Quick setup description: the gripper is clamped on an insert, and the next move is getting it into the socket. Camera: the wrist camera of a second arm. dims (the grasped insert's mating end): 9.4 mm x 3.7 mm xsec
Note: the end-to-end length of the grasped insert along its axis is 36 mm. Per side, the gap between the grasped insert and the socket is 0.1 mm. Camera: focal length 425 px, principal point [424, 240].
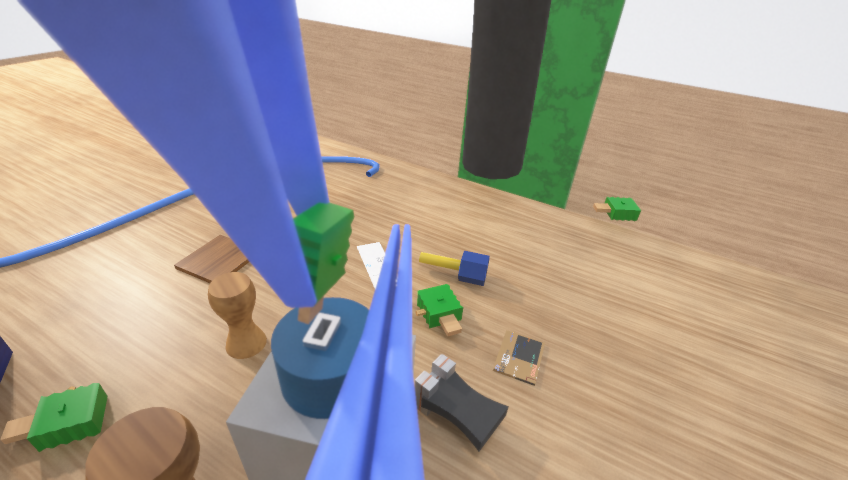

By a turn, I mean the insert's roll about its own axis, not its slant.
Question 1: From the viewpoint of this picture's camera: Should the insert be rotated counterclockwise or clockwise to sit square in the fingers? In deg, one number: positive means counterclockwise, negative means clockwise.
17.3
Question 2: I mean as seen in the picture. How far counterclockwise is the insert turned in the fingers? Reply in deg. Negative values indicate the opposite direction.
-17.3
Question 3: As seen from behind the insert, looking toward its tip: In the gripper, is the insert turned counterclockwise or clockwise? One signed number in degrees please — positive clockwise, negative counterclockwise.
17.3
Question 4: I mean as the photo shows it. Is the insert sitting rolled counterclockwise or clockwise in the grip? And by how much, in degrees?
17.3 degrees clockwise
